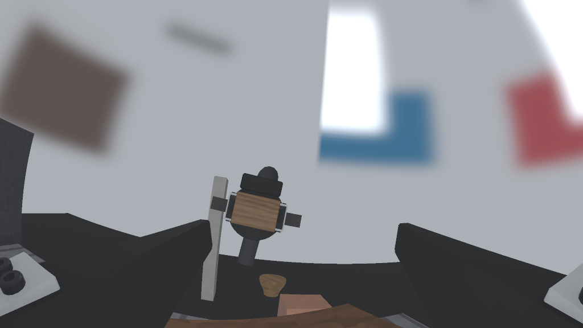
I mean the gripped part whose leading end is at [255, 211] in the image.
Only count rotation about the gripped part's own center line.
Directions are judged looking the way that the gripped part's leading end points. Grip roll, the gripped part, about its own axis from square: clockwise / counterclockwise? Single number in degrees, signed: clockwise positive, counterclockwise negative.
0
